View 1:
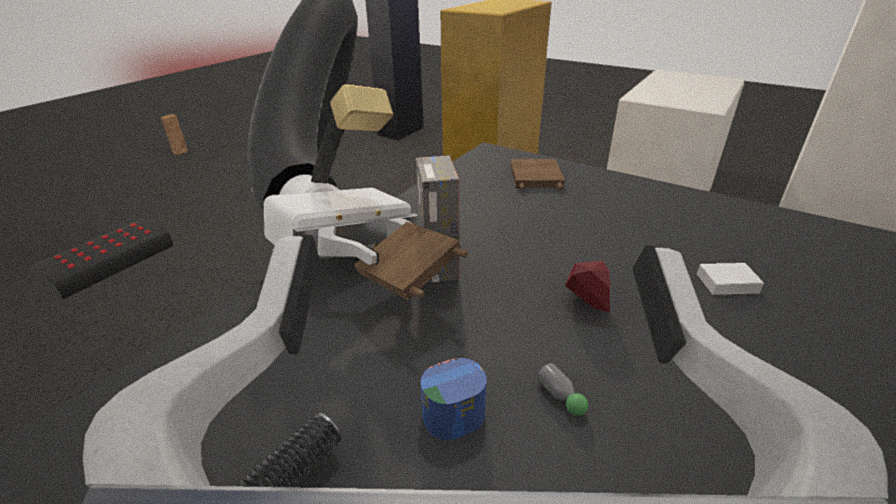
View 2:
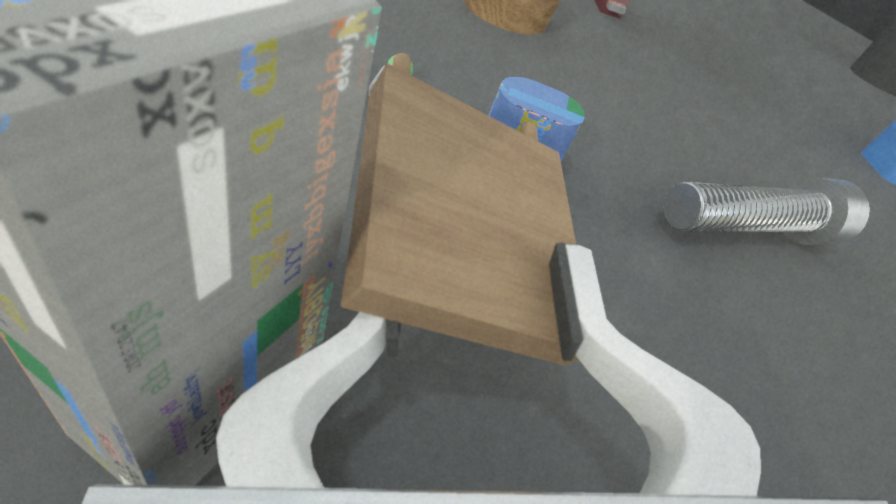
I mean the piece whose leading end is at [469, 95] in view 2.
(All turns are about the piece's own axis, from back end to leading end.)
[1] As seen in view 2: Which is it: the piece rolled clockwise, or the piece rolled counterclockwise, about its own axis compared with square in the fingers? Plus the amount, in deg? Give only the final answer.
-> Clockwise, 30°

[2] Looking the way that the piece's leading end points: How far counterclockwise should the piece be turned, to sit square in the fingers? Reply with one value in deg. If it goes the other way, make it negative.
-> 30
